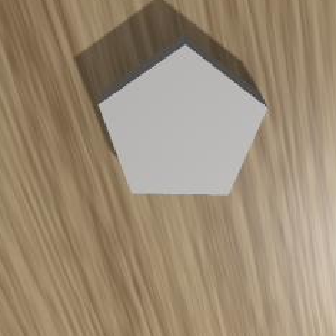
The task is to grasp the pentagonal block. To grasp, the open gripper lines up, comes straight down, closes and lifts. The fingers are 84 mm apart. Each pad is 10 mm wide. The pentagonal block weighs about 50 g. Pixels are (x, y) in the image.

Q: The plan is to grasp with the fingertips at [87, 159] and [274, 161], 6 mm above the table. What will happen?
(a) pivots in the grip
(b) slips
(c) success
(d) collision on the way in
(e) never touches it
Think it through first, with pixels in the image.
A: Way in: clear.
The fingers overlap it by 12 mm from their tips.
Width at the pads: 52 mm
Once gripped, the pads press on it about 20° from head-on.
Weight: about 50 g
Center of mass: [181, 124], 18 mm horizontally from the middle of where it's gripped
The pads can hold that.
Answer: c
